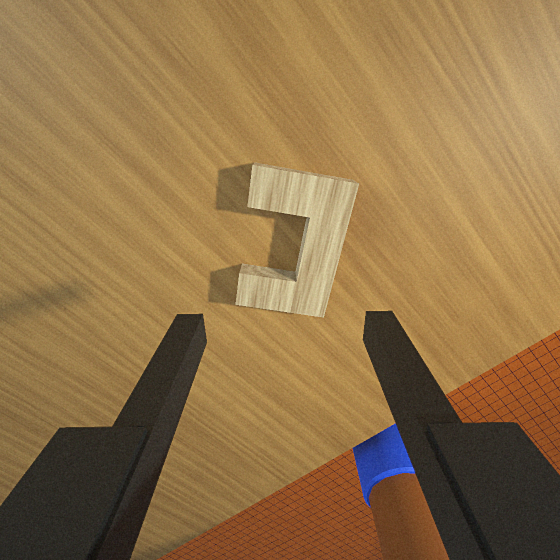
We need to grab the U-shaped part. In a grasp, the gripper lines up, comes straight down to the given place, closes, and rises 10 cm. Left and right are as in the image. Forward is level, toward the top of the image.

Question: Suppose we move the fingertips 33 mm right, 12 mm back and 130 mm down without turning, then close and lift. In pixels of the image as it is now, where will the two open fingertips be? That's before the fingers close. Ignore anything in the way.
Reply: (285, 247) and (364, 246)

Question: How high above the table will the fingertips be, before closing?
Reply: 7 mm

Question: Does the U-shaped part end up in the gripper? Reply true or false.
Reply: true

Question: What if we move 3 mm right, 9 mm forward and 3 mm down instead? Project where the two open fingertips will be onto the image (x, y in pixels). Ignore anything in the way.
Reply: (213, 303) and (372, 301)

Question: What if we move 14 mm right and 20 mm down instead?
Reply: (246, 302) and (384, 300)

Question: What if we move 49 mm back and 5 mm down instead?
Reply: (218, 406) and (349, 404)

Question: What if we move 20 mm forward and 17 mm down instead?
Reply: (209, 262) and (359, 260)
